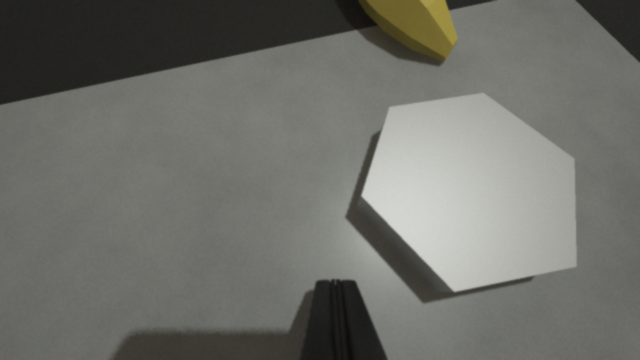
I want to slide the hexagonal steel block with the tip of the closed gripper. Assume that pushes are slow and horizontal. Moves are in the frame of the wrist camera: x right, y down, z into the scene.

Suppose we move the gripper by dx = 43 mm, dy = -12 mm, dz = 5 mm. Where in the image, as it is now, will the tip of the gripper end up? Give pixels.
(469, 240)

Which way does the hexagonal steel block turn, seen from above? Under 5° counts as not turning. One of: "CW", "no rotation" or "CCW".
CCW

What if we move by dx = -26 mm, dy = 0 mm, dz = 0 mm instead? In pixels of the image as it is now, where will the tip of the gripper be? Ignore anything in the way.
(247, 285)

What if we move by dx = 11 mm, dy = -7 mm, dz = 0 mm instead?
(373, 262)
